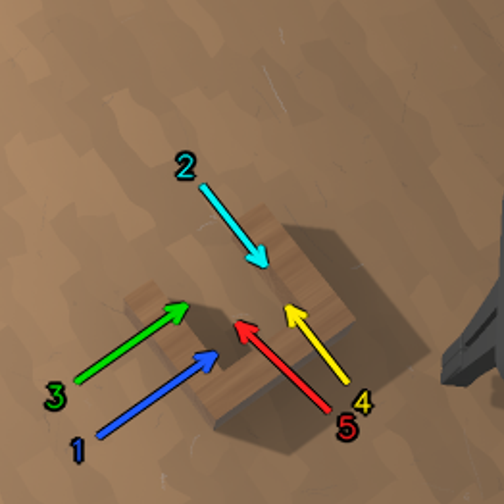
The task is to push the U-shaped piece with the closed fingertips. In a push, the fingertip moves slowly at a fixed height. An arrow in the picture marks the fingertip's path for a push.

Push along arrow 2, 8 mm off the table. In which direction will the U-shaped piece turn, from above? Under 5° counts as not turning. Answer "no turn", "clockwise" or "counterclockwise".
clockwise
